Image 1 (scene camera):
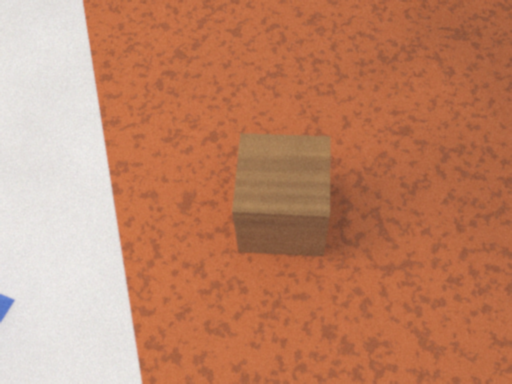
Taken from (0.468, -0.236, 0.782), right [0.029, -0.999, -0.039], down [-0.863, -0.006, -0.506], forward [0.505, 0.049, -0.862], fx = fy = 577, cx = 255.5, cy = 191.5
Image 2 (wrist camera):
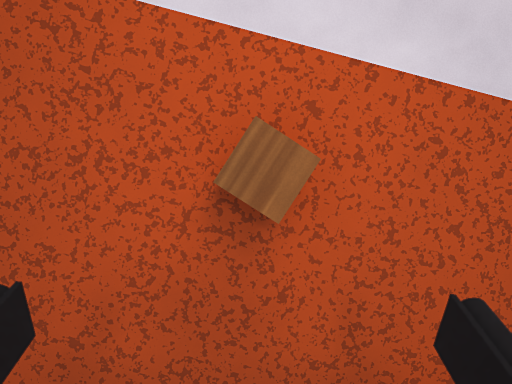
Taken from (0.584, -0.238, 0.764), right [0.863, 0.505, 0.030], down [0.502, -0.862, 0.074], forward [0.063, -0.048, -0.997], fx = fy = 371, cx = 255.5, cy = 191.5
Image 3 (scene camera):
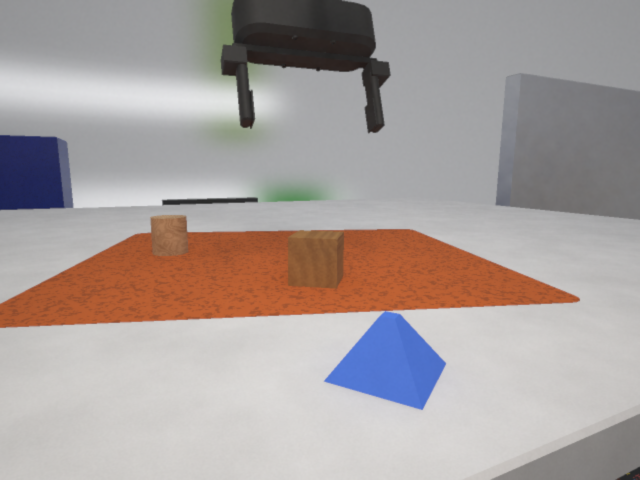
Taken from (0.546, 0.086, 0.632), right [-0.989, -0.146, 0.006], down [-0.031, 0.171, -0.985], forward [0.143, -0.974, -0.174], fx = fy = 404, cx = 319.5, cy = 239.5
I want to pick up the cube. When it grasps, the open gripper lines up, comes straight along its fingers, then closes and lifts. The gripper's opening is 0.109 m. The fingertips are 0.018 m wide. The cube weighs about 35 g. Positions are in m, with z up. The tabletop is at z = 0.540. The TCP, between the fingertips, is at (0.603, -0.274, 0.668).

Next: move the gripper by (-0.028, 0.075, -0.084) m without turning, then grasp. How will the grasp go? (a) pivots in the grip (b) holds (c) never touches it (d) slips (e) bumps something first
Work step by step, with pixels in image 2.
Open fingertips: (156, 76) and (383, 87)
Their height above the table: 0.043 m
Way in: clear.
Between the pads: nothing. They close 0.007 m to the side of it.
Answer: c
